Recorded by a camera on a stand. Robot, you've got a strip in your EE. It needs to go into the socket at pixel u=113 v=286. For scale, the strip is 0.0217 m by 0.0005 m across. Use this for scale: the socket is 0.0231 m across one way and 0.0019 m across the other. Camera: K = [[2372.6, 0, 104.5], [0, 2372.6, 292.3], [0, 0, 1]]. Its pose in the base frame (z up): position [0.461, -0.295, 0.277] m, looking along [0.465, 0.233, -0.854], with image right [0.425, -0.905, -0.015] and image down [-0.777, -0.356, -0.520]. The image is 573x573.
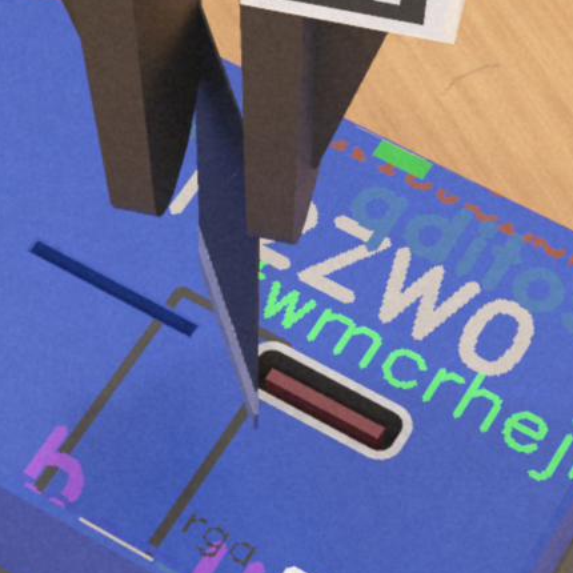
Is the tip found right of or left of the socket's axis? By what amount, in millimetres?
13.8 mm right
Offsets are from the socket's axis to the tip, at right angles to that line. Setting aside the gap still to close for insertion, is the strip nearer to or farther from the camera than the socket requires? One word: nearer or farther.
nearer
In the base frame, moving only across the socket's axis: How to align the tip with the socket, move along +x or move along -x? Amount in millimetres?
7.4 mm +x
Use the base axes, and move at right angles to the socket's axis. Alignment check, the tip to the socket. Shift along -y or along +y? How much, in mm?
18.2 mm +y
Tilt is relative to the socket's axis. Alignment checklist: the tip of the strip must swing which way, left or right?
left
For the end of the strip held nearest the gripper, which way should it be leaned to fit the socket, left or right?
right
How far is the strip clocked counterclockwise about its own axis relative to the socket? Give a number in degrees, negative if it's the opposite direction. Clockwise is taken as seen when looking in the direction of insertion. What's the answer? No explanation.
-42
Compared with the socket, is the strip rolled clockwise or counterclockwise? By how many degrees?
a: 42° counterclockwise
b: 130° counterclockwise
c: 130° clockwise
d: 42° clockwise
d
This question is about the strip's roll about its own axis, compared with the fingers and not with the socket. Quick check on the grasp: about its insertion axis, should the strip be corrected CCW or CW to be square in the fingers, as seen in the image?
CW
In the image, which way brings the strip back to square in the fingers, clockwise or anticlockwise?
clockwise
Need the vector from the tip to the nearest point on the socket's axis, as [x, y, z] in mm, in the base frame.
[7.4, 18.2, 0.0]
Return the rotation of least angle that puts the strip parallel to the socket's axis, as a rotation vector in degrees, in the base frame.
[0, 4, 0]
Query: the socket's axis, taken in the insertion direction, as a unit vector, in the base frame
[0.00, 0.00, -1.00]
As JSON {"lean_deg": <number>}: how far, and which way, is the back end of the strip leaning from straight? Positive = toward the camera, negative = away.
{"lean_deg": 3}
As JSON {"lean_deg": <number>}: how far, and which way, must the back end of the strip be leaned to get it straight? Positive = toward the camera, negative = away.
{"lean_deg": -3}
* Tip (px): (228, 347)
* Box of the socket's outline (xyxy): [29, 239, 198, 335]
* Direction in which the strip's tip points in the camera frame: [0.05, 0.47, 0.88]
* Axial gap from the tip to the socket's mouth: 10.0 mm
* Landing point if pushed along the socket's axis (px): (225, 389)
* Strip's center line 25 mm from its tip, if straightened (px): (235, 229)
